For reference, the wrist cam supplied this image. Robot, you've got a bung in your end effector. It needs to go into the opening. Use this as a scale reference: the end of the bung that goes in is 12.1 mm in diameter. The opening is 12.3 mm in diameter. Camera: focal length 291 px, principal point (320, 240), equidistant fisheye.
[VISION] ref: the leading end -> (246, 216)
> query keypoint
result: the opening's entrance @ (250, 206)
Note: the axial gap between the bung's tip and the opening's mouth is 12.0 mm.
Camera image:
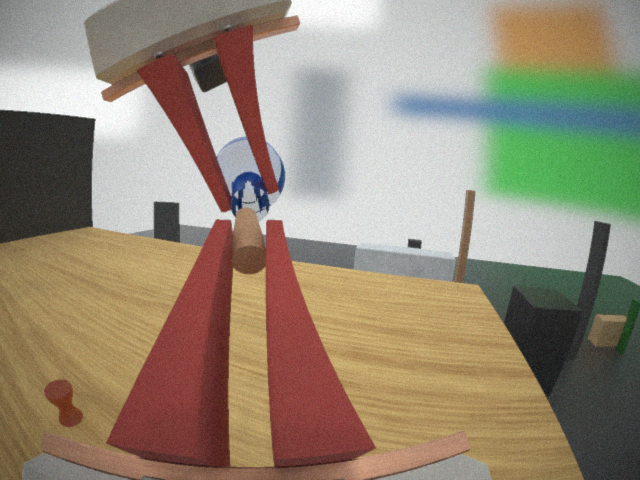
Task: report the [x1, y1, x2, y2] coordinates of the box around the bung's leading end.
[235, 207, 256, 226]
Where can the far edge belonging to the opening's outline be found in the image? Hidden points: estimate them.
(251, 217)
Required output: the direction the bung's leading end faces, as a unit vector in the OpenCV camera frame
[-0.25, -0.54, 0.80]
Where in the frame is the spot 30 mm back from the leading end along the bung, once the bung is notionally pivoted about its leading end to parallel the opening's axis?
(248, 248)
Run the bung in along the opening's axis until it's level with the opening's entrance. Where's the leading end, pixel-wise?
(245, 207)
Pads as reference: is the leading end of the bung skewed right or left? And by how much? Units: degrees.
Left, 6°
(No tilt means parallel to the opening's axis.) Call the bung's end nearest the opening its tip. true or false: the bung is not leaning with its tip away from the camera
true
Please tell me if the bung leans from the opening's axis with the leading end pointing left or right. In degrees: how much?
0°
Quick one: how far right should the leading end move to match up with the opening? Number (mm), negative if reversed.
2.2
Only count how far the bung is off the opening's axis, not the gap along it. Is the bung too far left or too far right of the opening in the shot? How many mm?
Left, 2.2 mm
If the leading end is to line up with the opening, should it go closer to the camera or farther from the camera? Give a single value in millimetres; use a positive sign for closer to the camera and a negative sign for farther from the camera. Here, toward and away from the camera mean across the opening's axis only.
0.7
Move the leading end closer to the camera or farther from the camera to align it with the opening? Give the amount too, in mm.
Closer, 0.7 mm
